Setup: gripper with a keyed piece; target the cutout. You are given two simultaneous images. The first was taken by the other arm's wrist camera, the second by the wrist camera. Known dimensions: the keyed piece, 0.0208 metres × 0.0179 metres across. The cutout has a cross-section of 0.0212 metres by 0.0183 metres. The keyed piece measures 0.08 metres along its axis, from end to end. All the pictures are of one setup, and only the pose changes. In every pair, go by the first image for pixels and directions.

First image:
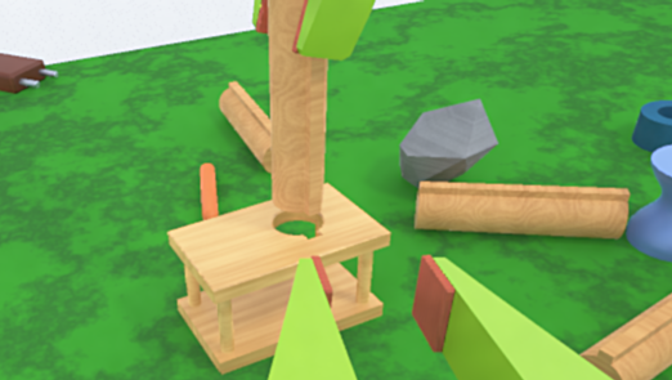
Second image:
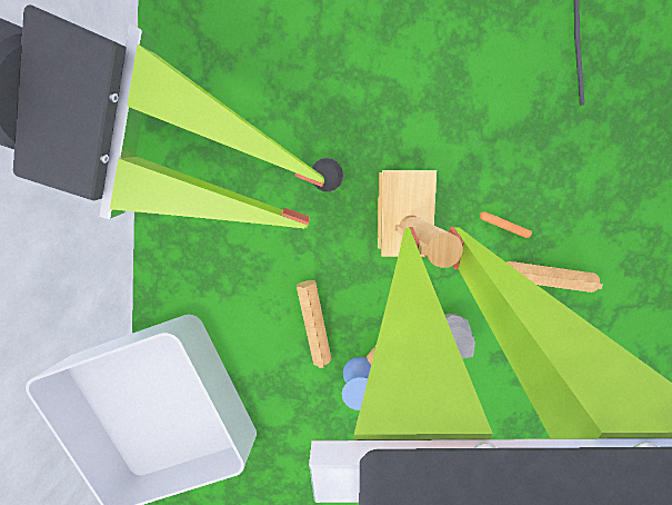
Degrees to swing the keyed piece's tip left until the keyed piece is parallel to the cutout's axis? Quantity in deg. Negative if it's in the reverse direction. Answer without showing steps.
0

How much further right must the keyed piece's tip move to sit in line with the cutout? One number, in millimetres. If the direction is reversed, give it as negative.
0.0

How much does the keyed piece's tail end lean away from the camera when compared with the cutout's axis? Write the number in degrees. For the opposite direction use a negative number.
0

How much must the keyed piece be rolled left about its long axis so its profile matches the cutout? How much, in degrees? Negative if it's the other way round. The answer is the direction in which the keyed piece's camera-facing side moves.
0
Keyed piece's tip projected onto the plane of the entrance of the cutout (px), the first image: (297, 220)

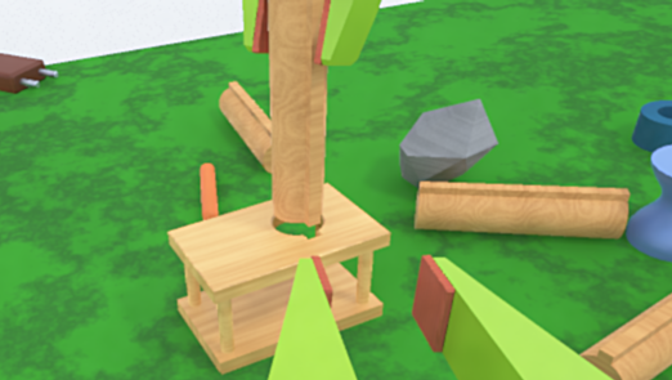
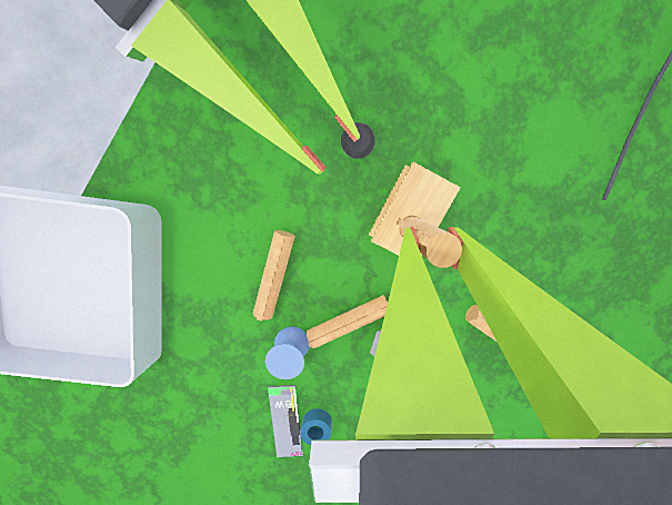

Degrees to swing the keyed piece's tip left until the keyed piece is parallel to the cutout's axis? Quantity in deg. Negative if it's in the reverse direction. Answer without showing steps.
0

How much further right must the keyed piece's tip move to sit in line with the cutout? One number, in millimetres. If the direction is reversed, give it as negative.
0.0

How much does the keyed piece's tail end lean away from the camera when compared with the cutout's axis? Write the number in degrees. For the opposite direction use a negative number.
0

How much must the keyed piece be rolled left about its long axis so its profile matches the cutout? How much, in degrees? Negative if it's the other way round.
0
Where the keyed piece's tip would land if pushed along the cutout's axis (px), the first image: (297, 220)

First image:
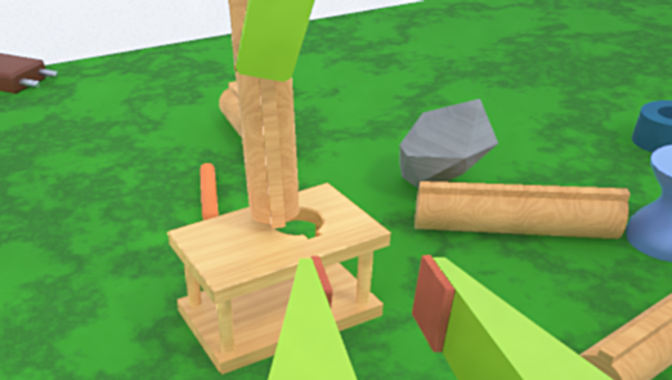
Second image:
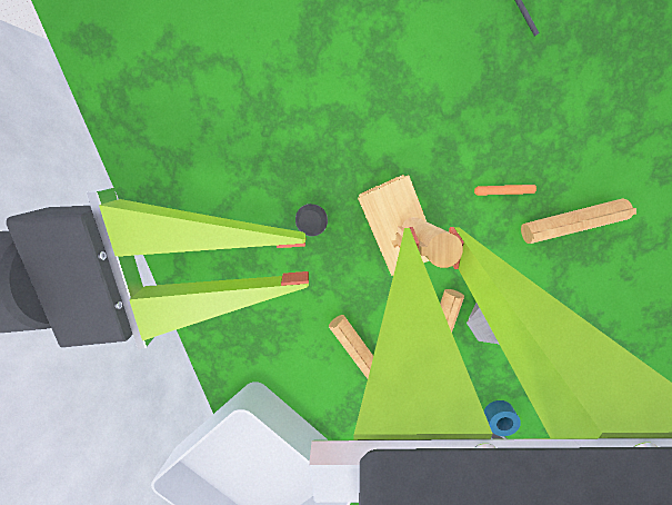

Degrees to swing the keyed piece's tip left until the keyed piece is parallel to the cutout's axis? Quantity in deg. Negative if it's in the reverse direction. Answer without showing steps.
+3

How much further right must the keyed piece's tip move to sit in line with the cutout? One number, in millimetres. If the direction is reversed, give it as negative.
+8.3

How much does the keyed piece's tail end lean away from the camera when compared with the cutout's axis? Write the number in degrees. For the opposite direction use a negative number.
+2

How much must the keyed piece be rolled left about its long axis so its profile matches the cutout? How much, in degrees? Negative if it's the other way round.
-21
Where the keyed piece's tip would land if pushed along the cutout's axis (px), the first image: (274, 216)

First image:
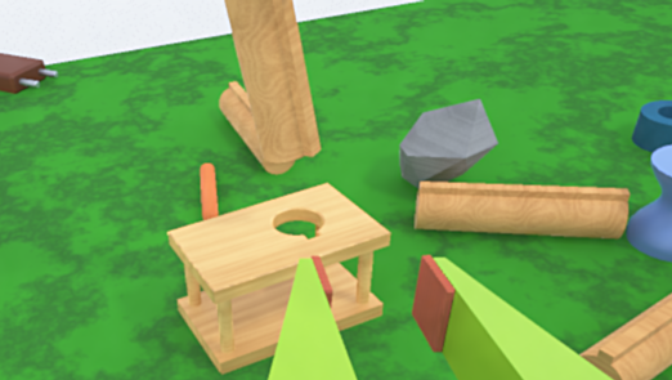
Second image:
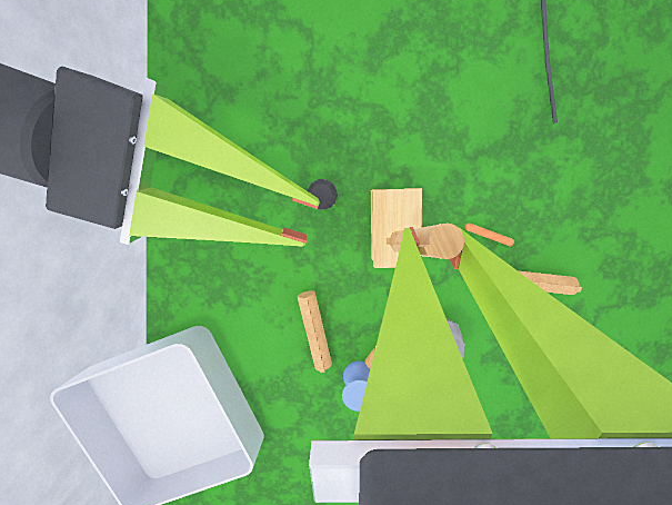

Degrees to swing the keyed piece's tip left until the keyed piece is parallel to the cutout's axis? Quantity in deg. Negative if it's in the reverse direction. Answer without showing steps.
+11

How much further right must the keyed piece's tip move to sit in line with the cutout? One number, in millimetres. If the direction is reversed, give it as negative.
+3.2

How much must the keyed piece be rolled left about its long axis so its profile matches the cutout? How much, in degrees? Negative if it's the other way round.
+23
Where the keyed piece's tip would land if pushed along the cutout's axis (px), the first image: (288, 223)

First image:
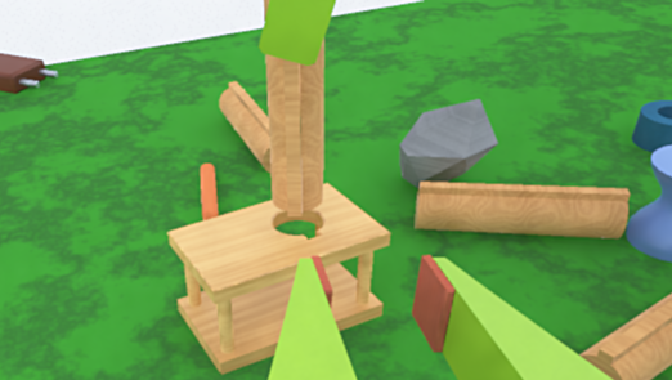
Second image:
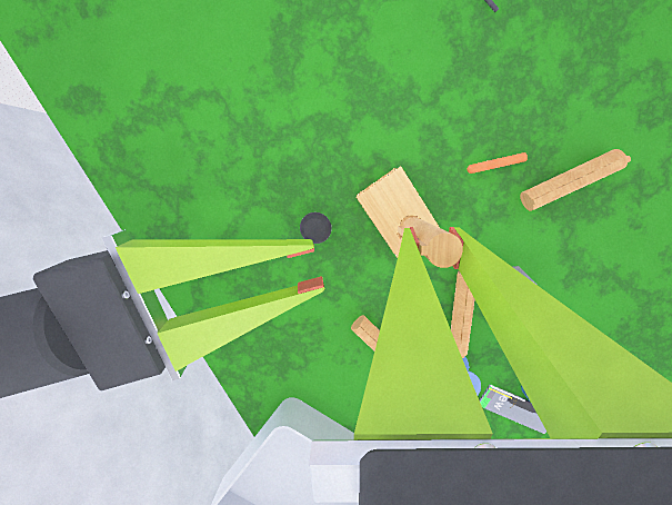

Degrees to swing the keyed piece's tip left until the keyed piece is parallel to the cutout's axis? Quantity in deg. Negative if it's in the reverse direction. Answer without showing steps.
+1

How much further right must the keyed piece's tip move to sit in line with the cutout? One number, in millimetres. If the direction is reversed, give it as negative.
0.0

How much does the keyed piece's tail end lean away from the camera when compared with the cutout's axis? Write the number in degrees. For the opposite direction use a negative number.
+1

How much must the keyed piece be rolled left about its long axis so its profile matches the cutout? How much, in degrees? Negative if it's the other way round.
-34
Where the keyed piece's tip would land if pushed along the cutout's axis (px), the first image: (297, 220)

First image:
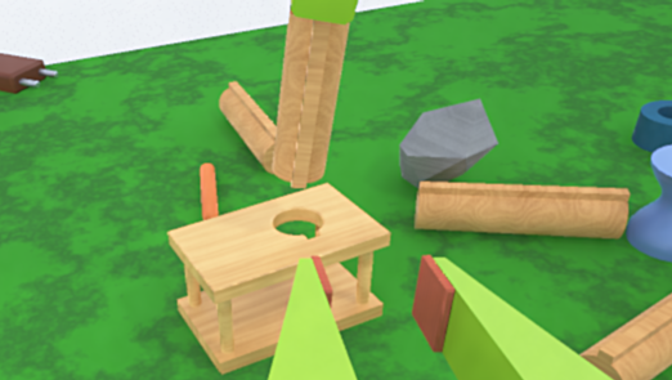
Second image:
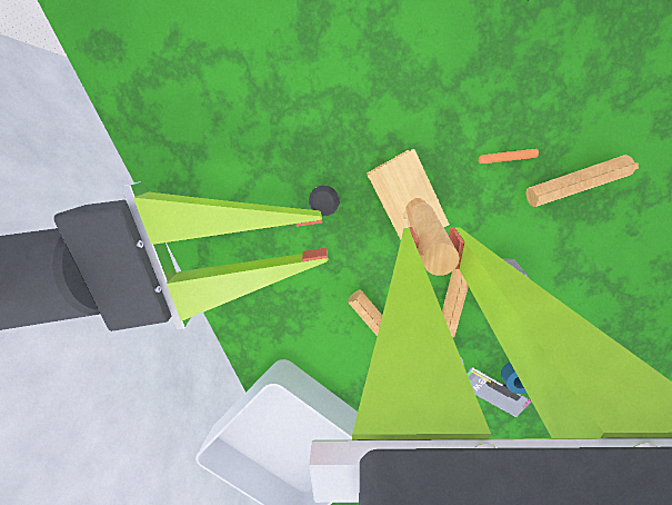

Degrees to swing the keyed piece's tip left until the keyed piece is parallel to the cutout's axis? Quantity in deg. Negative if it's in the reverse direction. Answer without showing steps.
-7

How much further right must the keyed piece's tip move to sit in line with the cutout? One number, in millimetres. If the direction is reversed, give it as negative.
-0.1

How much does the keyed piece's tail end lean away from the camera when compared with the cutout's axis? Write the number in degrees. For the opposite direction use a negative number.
-3

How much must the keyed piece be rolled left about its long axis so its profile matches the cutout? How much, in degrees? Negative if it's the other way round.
-28
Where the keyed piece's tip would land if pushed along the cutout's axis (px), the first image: (297, 220)
